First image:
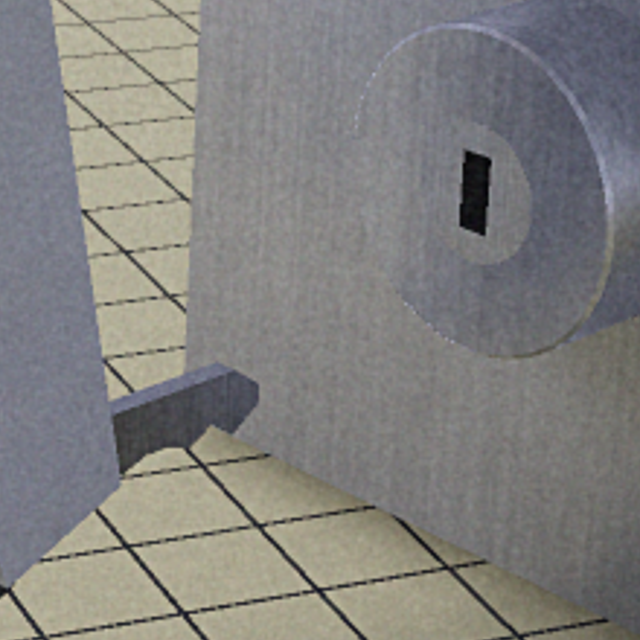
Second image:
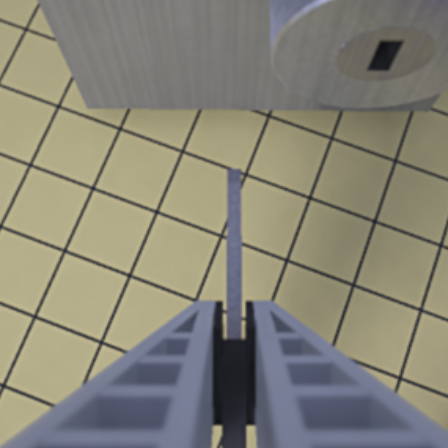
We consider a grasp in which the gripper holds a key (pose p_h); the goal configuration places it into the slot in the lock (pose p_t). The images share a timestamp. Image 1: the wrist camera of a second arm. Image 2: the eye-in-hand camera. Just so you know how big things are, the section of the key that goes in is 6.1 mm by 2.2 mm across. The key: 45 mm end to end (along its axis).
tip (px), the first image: (249, 389)
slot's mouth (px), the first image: (475, 192)
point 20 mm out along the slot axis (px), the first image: (306, 249)
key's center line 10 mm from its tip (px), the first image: (166, 420)
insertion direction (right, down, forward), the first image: [0.73, -0.17, 0.67]
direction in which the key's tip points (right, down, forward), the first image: [0.73, -0.17, 0.67]
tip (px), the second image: (234, 171)
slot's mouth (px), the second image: (384, 56)
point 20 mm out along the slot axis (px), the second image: (393, 210)
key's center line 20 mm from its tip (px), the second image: (234, 297)
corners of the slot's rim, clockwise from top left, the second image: (379, 39), (404, 40), (389, 70), (366, 70)
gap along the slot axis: 7 mm
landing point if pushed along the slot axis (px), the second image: (234, 132)
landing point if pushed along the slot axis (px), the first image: (302, 369)
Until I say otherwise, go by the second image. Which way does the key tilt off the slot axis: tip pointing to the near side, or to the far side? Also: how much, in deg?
0.0 deg
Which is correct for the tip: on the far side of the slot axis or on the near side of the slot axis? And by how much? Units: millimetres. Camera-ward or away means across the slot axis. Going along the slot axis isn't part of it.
far side, 20 mm
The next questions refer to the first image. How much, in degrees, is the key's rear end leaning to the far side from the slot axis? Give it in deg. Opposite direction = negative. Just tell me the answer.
0.0
